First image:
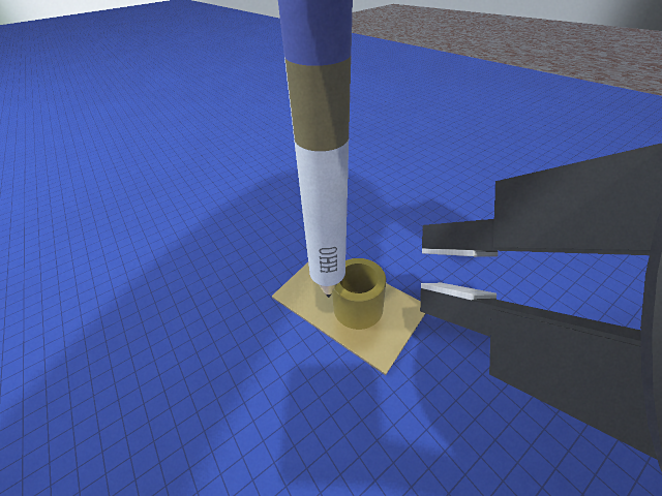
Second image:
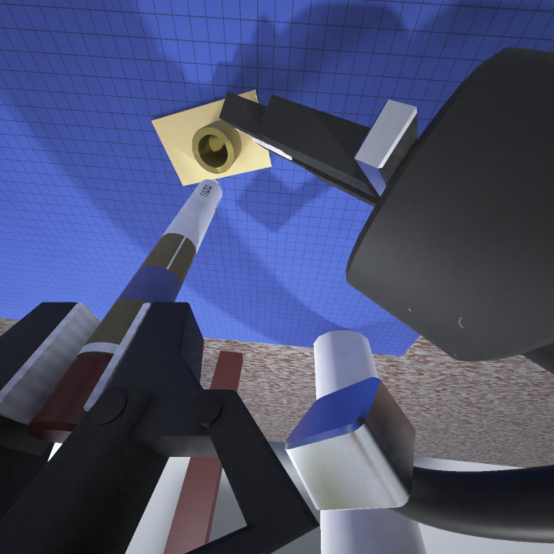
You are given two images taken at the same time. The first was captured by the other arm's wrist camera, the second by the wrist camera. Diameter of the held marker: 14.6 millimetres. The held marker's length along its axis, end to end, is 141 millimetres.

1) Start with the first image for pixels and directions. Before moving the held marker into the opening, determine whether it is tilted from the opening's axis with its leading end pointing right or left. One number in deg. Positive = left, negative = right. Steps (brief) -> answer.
Leading end at (328, 296)
50 mm back along its center line: (325, 214)
If it were straight, that would be at (318, 209)
The difference has a component of 6.4 px right
At about 2.96 px/mm, that's 6.4 / 2.96 = 2.2 mm
Its back end leans asin(2.2 / 50) = 3° that way, so its leading end points left
So: 3
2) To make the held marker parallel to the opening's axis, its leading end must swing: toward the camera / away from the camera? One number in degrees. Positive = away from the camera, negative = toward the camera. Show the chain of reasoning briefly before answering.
If it were straight, the held marker would be seen about 36° from end-on
It's seen about 32° from end-on
Its back end leans 36 - 32 = 4° toward the camera, so its leading end points away from the camera
So: -4
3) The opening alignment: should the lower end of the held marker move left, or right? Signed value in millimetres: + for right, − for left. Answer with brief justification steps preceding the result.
Leading end at (328, 296), opening at (358, 277)
Gap along the axis ≈ 0.2 mm
Pushed straight in, it lands at (328, 296)
Its miss has a component of 30.5 px left
Scale that way ≈ 2.14 px/mm
Offset = 30.5 / 2.14 = 14.3 mm
So: 14.3
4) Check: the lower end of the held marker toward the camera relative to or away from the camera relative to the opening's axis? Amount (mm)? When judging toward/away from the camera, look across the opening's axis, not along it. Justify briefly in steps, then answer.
The first image: leading end at (328, 296), opening at (358, 277)
The second image: leading end at (216, 180), opening at (213, 151)
Let g be the gap along the axis, d the offset away from the first image's camera, and s the offset to the right in the first image
s ≈ -14.2 mm
In the first image it looks -8.5 mm out along the axis: 0.63 g + 0.77 d + 0.06 s = -8.5
In the second image it looks 13.8 mm across the axis (down is positive): -0.95 d - 0.3 s = 13.8
Solving: g = 0.1 mm, d = -10.0 mm
So: 10.0 mm toward
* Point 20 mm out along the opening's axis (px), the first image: (358, 248)
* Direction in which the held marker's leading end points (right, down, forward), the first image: [0.02, 0.66, 0.75]
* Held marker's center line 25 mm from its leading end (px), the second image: (207, 195)
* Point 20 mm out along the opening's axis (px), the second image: (202, 160)
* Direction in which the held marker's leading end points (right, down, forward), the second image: [0.00, -0.67, 0.74]
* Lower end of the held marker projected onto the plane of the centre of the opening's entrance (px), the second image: (216, 180)
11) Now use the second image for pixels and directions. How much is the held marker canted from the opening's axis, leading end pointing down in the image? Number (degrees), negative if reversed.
0
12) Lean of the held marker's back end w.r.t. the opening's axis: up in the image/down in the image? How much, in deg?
0°
